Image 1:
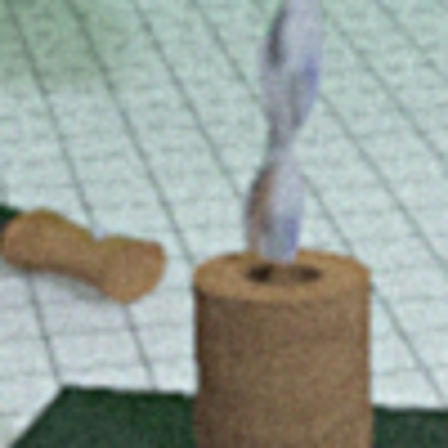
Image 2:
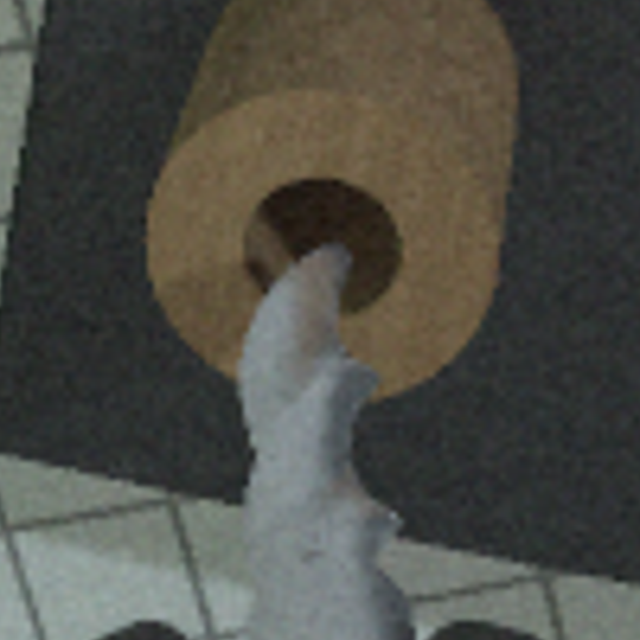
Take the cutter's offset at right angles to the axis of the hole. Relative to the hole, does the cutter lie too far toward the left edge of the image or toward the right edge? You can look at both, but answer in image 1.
It lies too far toward the left edge.
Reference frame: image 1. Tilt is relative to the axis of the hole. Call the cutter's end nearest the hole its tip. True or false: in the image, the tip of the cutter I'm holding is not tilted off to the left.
False
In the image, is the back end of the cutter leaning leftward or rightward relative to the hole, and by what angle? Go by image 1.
Rightward, 7°
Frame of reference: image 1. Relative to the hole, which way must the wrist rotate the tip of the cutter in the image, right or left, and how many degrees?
Right, 7 degrees
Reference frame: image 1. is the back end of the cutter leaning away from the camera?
no
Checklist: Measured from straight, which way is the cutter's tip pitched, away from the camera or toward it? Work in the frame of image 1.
The tip is pitched 9° away from the camera.
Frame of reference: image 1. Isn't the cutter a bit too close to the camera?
No
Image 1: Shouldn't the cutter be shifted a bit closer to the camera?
Yes
